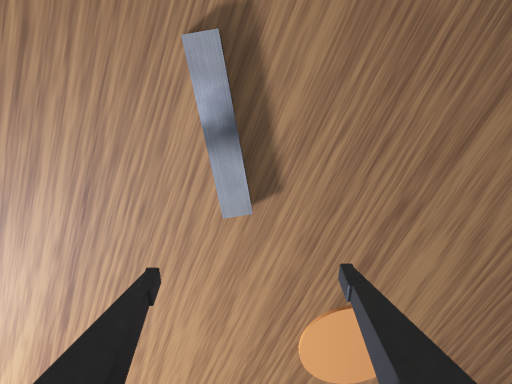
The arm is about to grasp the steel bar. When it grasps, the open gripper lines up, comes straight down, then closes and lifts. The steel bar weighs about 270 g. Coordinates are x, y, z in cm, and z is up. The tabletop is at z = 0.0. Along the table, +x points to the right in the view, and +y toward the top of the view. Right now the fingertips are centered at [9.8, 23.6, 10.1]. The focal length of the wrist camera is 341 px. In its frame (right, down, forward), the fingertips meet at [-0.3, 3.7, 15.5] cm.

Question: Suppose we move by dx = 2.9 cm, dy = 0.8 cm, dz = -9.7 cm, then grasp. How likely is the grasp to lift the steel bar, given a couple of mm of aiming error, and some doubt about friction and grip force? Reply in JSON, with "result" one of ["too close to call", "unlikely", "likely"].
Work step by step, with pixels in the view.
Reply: Open fingertips: [231, 177] and [346, 175]
Their height above the table: 0.4 cm
Way in: a finger hits the steel bar at [230, 187].
Answer: {"result": "unlikely"}

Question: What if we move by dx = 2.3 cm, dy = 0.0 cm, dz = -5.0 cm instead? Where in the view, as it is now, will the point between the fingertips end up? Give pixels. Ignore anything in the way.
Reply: [288, 218]

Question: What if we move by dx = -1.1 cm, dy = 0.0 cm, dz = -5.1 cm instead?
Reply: [230, 218]
